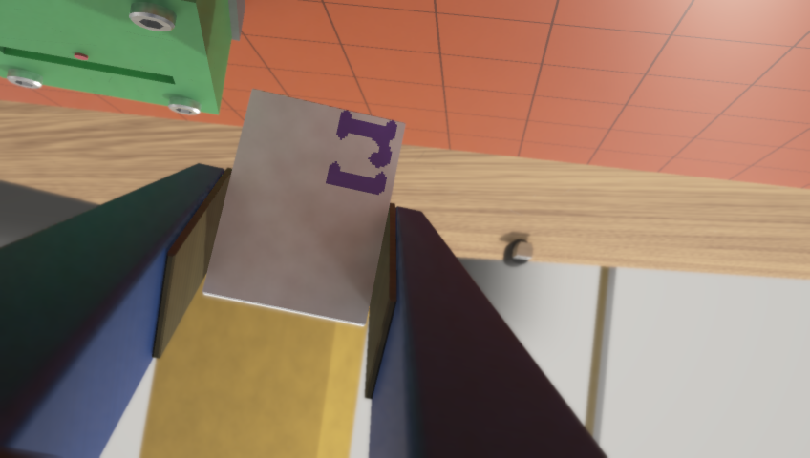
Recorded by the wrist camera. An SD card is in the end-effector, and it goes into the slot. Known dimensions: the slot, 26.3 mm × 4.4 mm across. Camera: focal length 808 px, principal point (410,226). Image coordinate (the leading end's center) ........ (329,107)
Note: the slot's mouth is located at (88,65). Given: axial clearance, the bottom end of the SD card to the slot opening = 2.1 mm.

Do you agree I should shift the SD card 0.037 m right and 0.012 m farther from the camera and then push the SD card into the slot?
No. That move goes the wrong way. Swing the SD card's back end 4.4 degrees right and 3.6 degrees farther from the camera, pivoting on its leading end. Twist it 3.1 degrees clockwise, as seen from its back end. Shift the SD card 0.037 m left and 0.012 m farther from the camera. Then guide it straight in.
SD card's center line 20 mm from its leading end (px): (302,231)
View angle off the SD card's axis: 70.6 degrees
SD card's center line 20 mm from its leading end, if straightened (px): (310,234)
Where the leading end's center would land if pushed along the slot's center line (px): (331,94)
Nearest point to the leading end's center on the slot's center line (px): (85,77)
